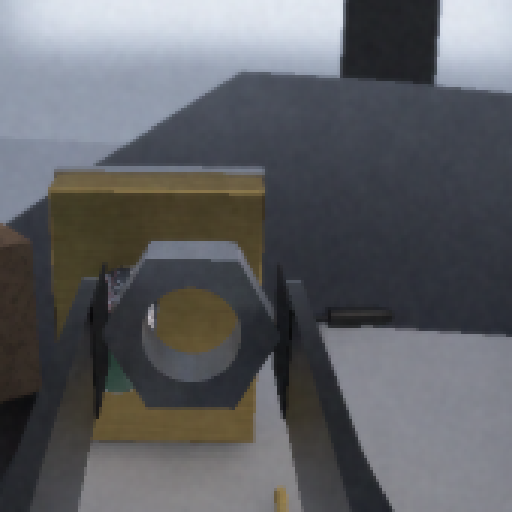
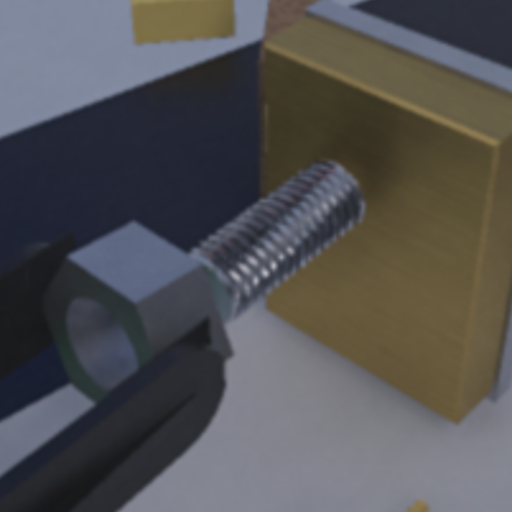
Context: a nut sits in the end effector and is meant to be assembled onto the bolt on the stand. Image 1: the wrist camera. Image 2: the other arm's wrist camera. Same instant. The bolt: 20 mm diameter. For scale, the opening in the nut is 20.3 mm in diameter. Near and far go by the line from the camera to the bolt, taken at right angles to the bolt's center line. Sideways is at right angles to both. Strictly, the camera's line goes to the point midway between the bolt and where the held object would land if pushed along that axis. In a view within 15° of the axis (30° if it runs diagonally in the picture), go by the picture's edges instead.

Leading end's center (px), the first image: (192, 311)
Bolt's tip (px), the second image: (203, 291)
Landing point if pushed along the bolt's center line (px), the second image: (269, 232)
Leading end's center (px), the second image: (166, 308)
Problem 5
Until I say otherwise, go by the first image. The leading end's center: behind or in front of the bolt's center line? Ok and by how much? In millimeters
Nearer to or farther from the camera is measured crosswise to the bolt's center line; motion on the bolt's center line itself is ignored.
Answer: In front, 31.5 mm
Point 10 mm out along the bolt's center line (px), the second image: (174, 313)
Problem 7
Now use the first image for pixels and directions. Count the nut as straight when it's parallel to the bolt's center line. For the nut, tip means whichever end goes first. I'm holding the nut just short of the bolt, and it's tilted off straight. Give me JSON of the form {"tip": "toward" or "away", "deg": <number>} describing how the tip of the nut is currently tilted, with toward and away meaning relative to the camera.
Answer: {"tip": "away", "deg": 6.1}
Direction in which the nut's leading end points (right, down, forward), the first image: [-0.04, -0.25, 0.97]
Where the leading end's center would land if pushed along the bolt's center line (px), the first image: (192, 263)
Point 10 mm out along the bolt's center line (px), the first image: (112, 380)
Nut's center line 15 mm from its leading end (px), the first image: (191, 332)
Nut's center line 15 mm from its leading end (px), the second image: (109, 342)
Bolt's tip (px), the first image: (115, 362)
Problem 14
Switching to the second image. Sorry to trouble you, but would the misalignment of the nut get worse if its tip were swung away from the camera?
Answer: Yes
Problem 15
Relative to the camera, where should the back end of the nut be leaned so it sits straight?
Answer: Away from the camera
